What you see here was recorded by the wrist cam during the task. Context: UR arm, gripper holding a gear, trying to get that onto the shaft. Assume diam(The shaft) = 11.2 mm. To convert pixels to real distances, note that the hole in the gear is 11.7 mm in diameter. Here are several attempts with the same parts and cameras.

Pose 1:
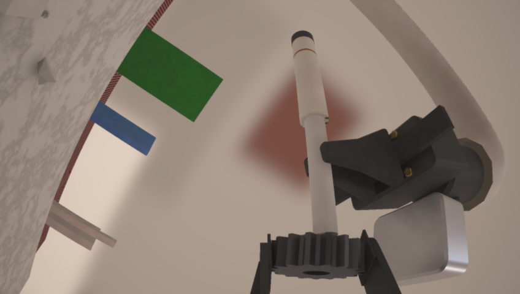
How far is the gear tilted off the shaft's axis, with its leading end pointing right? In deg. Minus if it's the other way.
6

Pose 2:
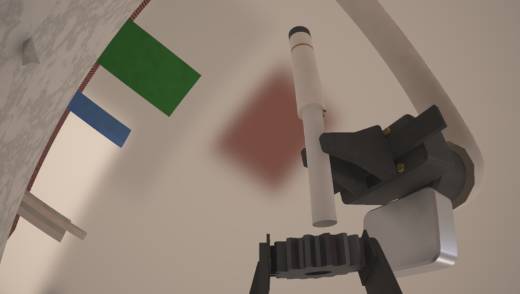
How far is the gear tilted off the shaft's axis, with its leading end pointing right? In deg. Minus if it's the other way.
-1

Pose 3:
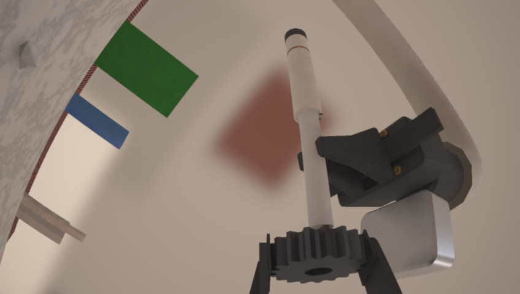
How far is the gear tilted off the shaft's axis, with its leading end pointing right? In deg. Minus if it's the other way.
-1

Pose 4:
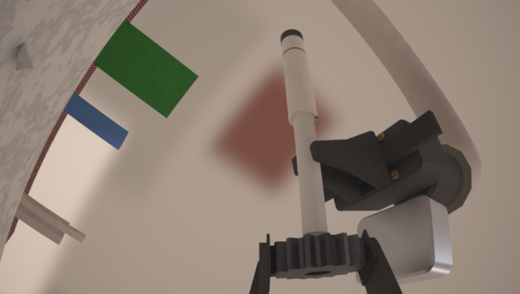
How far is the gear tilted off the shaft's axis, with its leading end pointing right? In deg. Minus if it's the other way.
0

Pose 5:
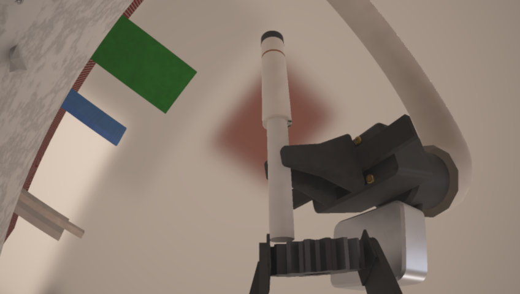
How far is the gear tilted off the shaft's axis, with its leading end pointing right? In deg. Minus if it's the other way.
0
